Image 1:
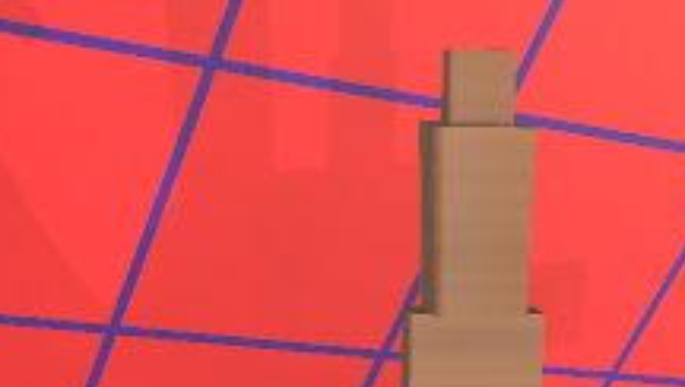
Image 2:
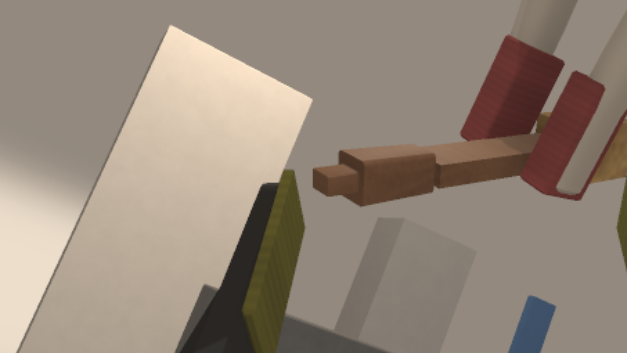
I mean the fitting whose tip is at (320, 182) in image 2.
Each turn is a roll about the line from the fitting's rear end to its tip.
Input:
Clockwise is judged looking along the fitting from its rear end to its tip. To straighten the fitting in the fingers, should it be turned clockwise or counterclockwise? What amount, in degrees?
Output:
counterclockwise, 10.8°
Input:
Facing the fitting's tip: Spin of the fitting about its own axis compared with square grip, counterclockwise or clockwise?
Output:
counterclockwise
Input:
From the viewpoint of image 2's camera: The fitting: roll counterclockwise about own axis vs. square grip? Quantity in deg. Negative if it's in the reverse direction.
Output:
10.8
